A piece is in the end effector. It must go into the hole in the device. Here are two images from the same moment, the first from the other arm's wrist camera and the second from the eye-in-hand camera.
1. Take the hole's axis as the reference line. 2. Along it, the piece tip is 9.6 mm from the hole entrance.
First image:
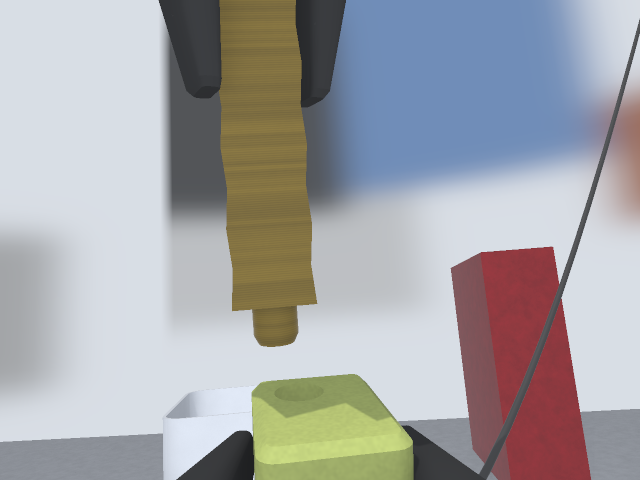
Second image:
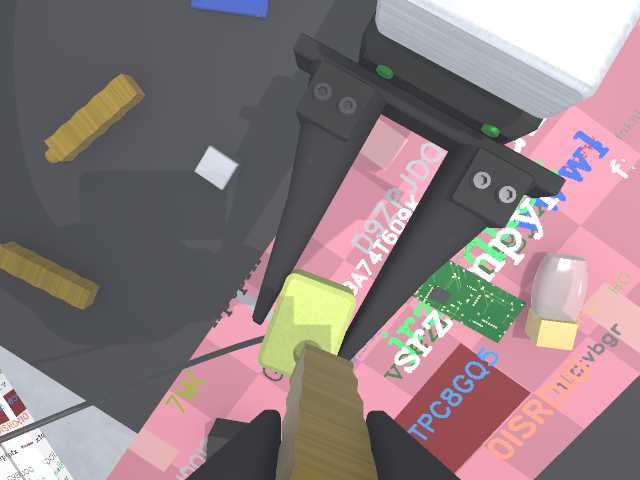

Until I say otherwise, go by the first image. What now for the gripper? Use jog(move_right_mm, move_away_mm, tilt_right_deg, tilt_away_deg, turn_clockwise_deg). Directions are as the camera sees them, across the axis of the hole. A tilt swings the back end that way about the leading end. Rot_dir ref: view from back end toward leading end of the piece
jog(3.6, 2.2, 2, 0, 0)
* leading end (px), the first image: (276, 341)
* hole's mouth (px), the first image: (298, 391)
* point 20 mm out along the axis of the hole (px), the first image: (295, 279)
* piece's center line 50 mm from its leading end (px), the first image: (257, 49)
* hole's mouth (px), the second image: (307, 354)
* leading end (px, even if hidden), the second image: (321, 363)
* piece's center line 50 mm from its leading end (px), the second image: (323, 457)
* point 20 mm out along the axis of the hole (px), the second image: (303, 376)
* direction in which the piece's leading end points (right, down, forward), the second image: [0.00, -0.03, 1.00]
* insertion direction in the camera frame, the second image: [0.03, -0.02, 1.00]
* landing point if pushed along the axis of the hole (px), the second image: (321, 353)
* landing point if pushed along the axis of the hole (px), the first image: (278, 397)

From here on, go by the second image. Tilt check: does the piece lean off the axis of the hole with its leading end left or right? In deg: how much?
left, 2°

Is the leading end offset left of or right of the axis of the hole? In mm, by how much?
right, 4.1 mm

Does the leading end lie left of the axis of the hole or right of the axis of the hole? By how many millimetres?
right, 4.1 mm
